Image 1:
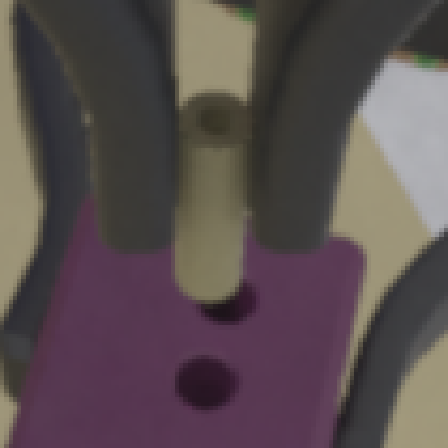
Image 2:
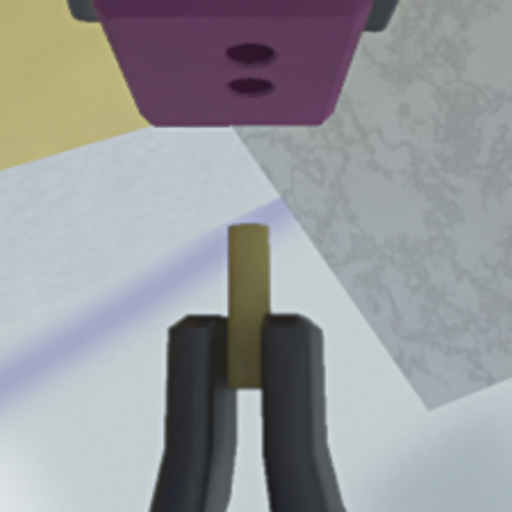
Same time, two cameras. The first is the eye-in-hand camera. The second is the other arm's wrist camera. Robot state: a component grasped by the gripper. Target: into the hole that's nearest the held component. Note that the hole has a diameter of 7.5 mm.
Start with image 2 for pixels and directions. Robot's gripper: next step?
It's lined up and straight, so push it straight in.
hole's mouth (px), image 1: (205, 379)
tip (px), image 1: (207, 273)
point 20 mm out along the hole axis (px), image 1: (209, 292)
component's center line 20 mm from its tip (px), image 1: (214, 151)
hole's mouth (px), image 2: (249, 88)
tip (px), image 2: (248, 227)
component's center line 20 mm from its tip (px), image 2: (249, 358)
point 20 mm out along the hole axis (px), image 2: (250, 203)
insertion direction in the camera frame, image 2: [0.00, -0.95, 0.30]
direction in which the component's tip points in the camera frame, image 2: [0.00, -0.96, 0.29]
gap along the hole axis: 23.9 mm
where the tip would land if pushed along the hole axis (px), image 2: (247, 88)
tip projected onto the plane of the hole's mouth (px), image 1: (202, 380)
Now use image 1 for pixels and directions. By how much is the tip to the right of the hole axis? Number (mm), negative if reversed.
-0.3
